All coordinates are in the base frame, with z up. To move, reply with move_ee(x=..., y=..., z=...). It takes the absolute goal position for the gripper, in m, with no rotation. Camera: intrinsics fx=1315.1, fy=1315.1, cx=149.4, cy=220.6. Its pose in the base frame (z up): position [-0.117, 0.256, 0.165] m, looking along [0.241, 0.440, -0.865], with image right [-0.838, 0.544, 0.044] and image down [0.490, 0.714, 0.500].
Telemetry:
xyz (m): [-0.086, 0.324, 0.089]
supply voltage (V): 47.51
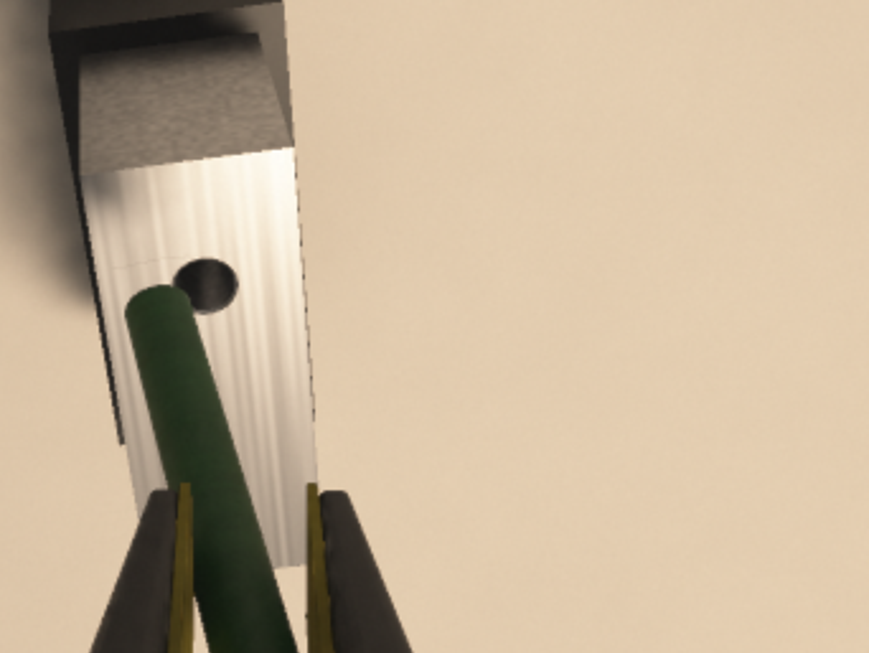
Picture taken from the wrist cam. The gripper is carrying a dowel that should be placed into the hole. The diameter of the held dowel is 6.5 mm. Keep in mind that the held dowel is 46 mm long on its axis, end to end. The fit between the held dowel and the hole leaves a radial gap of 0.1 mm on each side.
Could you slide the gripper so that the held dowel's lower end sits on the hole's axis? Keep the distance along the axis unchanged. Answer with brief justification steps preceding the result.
Now at [-0.086, 0.324, 0.089]
Move by [-0.001, 0.010, 0.000]
x: -0.086 - 0.001 = -0.087
y: 0.324 + 0.010 = 0.334
z: 0.089 + 0.000 = 0.089
So: move_ee(x=-0.087, y=0.334, z=0.089)
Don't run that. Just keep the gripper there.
move_ee(x=-0.086, y=0.324, z=0.089)
